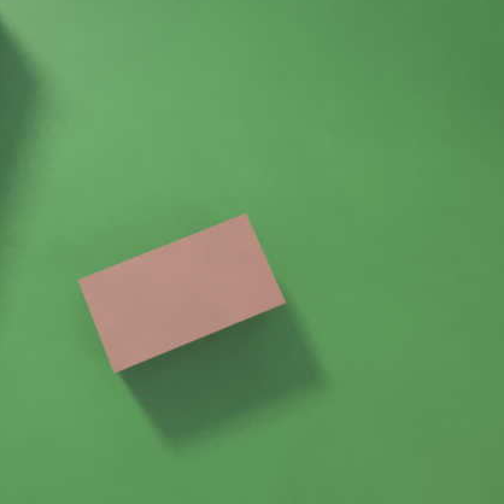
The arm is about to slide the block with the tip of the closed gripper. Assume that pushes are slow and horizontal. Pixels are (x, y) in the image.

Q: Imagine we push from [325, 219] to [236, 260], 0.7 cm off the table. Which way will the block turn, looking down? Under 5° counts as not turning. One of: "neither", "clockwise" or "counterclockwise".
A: neither
